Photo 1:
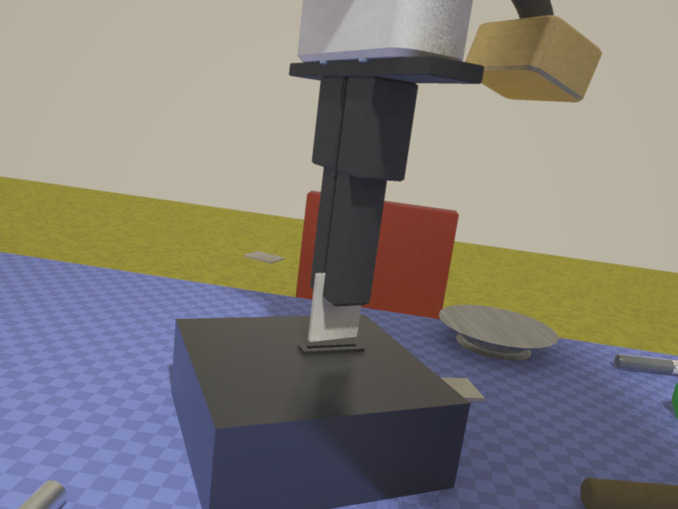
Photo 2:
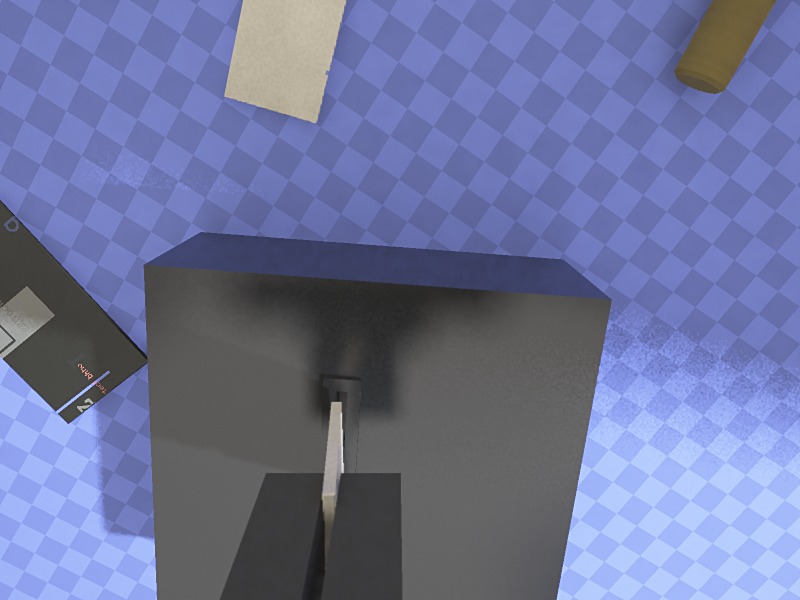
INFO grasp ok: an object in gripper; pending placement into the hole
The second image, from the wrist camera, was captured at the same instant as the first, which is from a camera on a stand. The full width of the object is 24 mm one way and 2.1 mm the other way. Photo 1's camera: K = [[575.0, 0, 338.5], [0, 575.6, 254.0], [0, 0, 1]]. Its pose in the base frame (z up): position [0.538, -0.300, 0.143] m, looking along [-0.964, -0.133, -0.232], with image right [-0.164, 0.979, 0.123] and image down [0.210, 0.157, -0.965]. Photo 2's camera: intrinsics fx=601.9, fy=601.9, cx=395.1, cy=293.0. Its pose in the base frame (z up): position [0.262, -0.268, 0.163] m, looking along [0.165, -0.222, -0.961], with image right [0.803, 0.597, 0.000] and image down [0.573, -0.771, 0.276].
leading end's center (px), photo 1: [332, 338]
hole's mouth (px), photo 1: [331, 346]
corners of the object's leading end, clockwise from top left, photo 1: [307, 340], [354, 335], [356, 337], [309, 342]
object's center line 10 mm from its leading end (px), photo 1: [335, 318]
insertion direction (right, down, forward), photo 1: [-0.12, 0.96, 0.23]
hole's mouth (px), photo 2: [338, 440]
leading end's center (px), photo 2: [338, 450]
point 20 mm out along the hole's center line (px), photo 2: [329, 493]
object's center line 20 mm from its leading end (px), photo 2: [334, 508]
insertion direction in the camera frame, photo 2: [0.00, -0.28, 0.96]
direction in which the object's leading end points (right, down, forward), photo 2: [-0.05, -0.31, 0.95]
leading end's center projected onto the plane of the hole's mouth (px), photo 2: [339, 441]
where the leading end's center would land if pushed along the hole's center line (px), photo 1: [331, 346]
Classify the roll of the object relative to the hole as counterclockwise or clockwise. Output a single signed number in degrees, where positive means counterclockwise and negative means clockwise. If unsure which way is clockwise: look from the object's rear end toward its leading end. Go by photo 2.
4.4
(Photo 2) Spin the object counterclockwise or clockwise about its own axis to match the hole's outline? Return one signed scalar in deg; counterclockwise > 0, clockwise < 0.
-4.4
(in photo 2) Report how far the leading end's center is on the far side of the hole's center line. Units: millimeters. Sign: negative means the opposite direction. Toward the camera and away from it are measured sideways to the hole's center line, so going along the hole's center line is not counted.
0
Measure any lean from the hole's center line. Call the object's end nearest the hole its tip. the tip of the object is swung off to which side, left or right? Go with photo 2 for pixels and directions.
left
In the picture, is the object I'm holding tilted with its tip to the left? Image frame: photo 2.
Yes
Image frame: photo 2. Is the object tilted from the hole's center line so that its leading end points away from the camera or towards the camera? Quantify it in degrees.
towards, 1.4°
